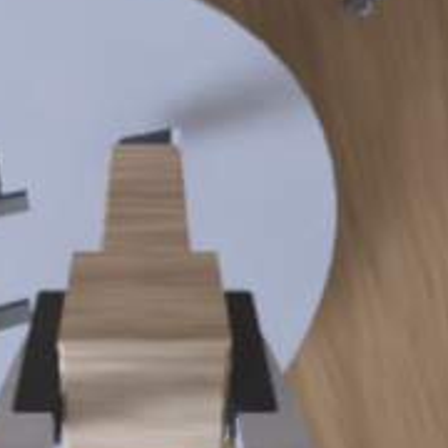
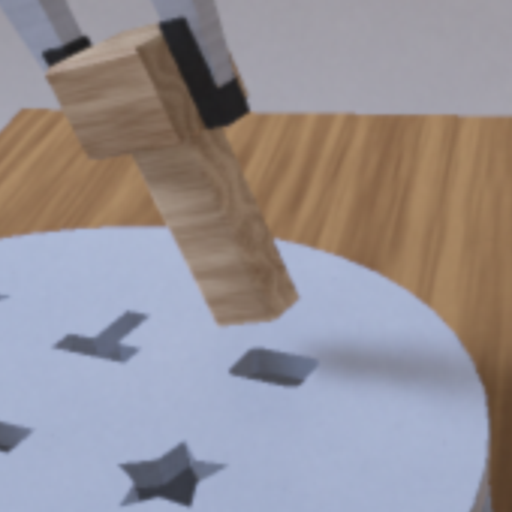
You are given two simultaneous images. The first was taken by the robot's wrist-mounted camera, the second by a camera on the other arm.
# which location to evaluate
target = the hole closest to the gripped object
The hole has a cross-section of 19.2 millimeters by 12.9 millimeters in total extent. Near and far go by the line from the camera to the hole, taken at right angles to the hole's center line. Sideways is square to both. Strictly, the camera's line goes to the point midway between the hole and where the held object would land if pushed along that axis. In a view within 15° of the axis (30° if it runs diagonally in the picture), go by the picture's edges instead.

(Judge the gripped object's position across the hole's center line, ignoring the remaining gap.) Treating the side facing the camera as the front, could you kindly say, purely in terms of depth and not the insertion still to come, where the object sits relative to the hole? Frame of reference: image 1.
In front of it

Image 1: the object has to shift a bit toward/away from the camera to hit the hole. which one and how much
away, 6.3 mm

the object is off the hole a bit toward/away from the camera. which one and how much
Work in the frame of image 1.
toward, 6.3 mm

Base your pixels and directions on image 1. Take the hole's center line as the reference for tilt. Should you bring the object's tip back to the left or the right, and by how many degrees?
The left, 16.5°

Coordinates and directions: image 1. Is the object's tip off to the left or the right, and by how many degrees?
The right, 16.5°

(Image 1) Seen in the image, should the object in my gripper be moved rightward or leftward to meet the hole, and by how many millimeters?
Rightward, 2.6 mm
